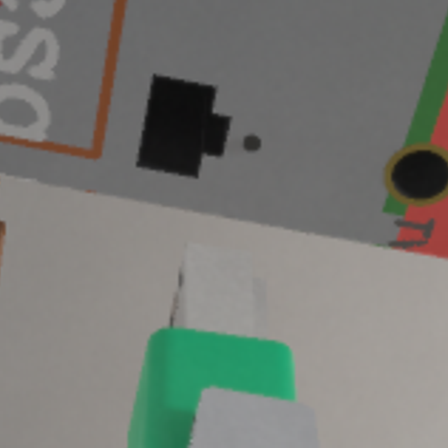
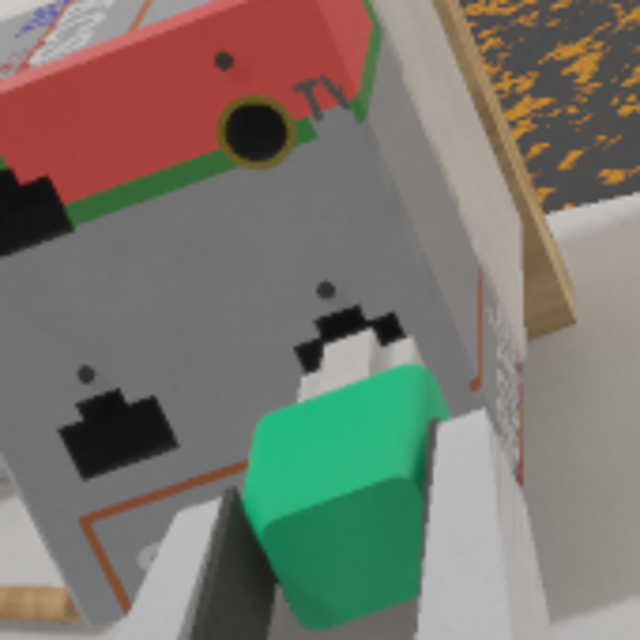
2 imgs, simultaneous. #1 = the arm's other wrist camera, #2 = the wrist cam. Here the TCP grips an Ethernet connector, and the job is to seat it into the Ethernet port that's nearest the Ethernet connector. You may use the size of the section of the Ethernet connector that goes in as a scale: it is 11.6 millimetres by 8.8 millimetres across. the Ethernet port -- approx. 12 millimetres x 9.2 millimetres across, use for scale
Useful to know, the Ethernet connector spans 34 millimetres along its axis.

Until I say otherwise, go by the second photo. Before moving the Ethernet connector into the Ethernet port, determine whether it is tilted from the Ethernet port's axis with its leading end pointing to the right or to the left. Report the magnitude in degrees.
Left, 1°

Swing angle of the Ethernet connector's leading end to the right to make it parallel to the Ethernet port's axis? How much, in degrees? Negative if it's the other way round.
1

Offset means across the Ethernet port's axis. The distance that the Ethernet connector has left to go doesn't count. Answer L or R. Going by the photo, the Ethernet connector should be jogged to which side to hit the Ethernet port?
L

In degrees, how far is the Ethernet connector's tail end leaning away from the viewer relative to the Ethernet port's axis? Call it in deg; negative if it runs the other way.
-4

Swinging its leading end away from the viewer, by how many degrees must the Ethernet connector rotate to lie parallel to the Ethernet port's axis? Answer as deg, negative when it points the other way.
-4

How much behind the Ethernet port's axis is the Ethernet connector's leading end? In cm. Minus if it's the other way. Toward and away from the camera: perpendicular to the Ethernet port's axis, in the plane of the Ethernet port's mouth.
-0.7

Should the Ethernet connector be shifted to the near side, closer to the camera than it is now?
No

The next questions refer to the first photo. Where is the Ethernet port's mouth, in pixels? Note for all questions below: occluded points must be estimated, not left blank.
(175, 127)

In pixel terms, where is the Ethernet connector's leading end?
(208, 288)

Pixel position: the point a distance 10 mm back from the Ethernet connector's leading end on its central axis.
(208, 356)

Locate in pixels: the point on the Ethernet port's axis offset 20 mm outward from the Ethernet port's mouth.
(163, 237)

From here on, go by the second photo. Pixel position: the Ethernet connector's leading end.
(369, 384)

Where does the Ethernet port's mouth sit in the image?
(355, 356)

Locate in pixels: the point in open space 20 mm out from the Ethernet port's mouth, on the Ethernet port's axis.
(342, 446)

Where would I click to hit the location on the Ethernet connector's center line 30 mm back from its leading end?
(358, 528)

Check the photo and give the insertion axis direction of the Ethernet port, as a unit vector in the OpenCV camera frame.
[0.01, -0.31, 0.95]

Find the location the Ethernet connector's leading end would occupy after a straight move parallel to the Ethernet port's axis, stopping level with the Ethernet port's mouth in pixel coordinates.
(380, 297)

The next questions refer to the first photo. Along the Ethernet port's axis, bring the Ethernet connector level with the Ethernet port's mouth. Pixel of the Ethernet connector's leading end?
(216, 175)
